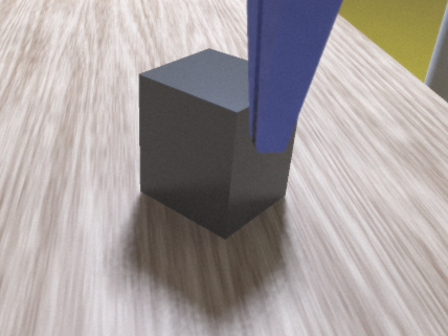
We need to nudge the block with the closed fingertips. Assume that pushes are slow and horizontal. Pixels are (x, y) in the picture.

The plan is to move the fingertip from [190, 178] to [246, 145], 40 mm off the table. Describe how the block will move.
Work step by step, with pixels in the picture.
In the picture, it goes mostly right.
The center of mass is at [216, 138]. Projected to the push's height, it's at [218, 120].
The push's line passes below the center of mass.
Pushing right, below the center of mass, turns it counterclockwise.
Answer: It slides, and turns counterclockwise by about 30° (seen from above).
